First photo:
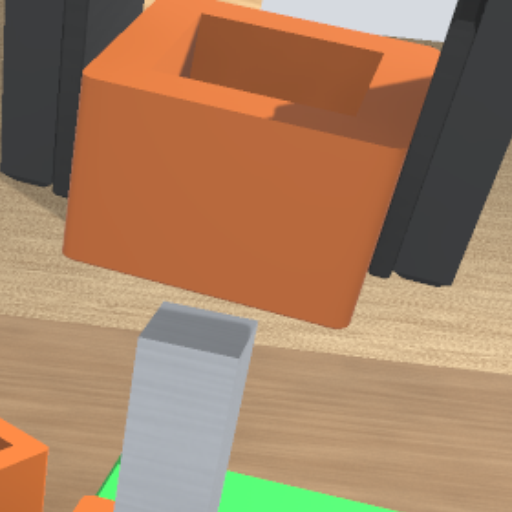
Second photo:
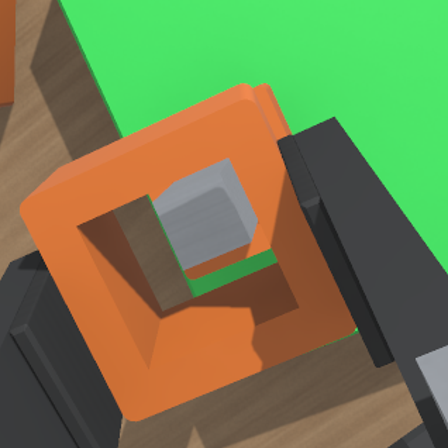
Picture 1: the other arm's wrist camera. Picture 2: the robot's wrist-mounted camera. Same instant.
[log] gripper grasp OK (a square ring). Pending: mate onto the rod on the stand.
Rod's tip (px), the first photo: (199, 328)
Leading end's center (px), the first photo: (232, 233)
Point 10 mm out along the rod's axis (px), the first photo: (214, 243)
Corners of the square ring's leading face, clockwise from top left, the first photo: (140, 152), (387, 213), (346, 334), (57, 257)
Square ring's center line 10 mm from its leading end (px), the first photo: (253, 143)
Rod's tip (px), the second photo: (201, 222)
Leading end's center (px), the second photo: (195, 223)
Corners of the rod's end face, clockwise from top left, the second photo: (152, 202), (219, 173), (251, 242), (183, 270)
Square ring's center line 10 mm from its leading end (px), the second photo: (191, 245)
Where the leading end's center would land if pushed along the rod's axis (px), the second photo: (205, 208)
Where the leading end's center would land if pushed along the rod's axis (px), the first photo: (215, 325)
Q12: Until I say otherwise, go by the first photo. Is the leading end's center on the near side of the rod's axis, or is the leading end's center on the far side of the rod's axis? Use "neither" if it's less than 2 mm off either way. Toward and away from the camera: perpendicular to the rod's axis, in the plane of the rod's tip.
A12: neither
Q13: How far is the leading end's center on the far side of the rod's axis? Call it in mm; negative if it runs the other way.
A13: 1.5
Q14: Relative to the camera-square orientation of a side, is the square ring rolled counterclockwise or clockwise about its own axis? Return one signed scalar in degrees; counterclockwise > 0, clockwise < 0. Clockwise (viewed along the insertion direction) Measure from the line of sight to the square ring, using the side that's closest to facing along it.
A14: -7
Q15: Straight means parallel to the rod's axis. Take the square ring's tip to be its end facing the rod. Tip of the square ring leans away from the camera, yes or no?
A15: Yes
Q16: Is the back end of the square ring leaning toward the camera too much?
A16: Yes
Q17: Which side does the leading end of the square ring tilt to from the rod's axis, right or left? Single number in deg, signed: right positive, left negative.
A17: -2
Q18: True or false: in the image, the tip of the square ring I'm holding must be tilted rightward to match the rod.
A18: True
